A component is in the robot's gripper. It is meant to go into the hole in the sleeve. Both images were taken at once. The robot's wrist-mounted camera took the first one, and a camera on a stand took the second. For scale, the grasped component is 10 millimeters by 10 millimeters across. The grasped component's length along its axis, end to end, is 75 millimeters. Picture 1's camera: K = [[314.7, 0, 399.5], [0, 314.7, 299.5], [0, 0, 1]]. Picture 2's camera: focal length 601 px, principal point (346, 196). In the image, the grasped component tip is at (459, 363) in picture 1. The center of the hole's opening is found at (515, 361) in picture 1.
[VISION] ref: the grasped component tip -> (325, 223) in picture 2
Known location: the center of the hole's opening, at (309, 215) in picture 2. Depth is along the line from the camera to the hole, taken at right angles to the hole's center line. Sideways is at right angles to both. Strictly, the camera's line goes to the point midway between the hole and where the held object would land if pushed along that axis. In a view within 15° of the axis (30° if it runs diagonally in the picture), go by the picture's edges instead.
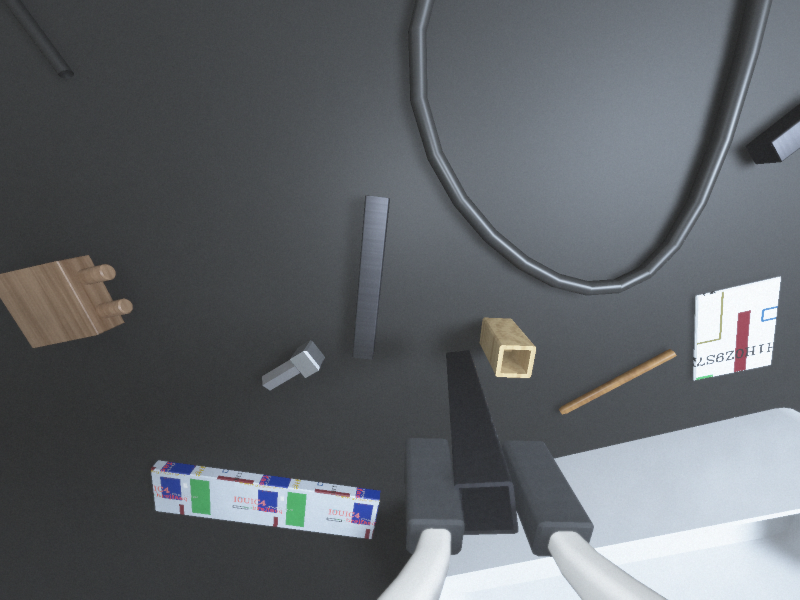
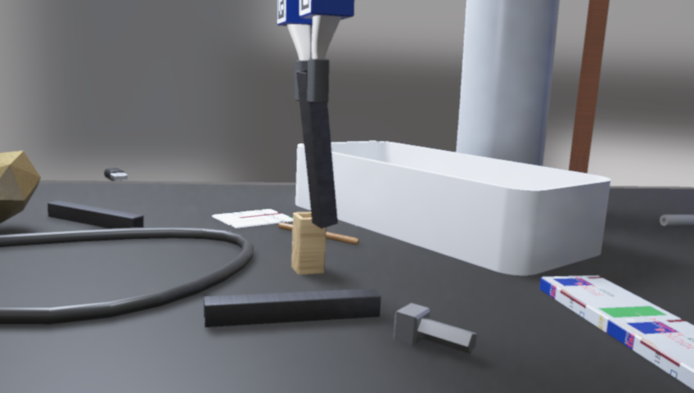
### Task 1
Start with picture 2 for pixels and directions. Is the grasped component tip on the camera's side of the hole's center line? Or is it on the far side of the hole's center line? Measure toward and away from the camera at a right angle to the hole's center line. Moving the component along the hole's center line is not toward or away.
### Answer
camera's side
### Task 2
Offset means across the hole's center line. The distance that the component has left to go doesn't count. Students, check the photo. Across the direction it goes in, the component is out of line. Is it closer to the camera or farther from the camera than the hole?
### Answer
Closer
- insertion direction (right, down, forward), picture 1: [0.02, -0.32, 0.95]
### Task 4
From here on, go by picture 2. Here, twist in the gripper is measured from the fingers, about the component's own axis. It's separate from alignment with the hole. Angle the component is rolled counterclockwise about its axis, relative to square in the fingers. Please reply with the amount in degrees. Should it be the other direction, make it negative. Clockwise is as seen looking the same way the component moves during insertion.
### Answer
+10.7
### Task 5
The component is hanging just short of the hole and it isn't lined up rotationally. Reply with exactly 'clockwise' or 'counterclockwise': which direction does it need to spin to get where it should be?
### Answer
clockwise
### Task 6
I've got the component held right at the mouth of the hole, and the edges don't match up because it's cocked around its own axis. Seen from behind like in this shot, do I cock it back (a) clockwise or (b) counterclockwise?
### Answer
a
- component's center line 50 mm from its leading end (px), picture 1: (471, 430)
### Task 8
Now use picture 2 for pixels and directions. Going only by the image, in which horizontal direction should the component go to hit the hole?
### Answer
Leftward
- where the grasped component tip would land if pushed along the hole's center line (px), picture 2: (324, 225)
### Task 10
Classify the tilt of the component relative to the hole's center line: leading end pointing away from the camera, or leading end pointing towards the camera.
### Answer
away
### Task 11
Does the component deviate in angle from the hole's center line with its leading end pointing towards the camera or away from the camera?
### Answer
away
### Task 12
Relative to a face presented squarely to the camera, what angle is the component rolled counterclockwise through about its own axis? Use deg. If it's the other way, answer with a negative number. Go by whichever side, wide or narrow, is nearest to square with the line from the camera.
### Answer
+27.7
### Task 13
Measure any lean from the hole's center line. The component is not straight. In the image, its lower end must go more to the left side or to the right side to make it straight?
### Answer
left
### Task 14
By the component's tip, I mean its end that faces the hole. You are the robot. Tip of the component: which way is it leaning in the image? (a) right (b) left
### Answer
a
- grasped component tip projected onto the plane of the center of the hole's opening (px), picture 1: (459, 361)
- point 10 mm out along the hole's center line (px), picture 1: (524, 375)
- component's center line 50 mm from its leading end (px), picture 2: (315, 124)
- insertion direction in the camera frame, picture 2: [-0.05, 0.98, 0.19]
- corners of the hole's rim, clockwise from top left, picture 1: (504, 349), (531, 350), (526, 374), (500, 373)
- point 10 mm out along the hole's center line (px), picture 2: (310, 197)
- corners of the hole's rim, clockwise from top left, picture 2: (297, 213), (316, 212), (323, 217), (302, 218)
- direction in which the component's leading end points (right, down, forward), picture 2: [0.08, 0.93, 0.35]
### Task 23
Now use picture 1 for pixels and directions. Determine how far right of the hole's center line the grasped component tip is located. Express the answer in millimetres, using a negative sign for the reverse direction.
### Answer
-20.6
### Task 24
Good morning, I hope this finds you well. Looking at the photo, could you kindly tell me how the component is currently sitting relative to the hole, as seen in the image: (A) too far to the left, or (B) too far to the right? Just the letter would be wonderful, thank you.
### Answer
A
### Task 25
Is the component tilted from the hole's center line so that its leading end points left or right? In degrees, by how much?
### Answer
right, 0.8°
